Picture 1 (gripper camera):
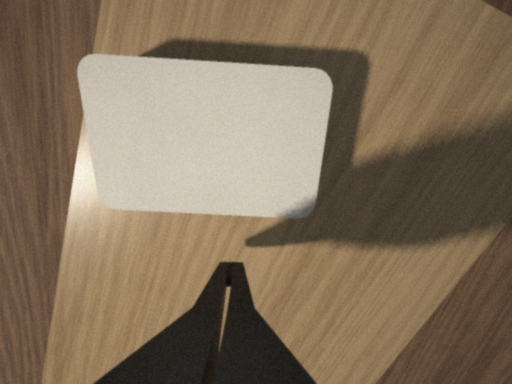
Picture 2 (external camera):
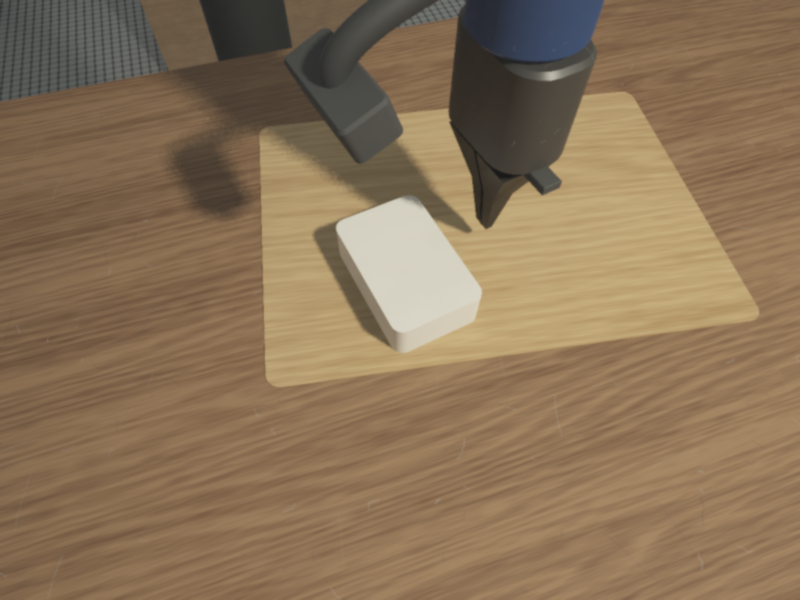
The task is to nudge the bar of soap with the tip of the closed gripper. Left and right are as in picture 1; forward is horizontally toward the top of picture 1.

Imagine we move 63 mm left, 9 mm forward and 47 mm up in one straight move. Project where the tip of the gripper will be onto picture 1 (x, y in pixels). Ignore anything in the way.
(36, 327)

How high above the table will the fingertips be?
62 mm

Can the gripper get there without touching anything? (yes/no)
yes

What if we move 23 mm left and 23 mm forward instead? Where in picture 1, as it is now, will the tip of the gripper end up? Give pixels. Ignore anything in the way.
(184, 226)

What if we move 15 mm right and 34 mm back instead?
(258, 313)

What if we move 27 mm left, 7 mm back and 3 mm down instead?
(183, 273)

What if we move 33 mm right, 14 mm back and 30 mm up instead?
(302, 333)

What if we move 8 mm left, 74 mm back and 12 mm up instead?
(219, 383)

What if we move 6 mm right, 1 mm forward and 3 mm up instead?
(241, 266)
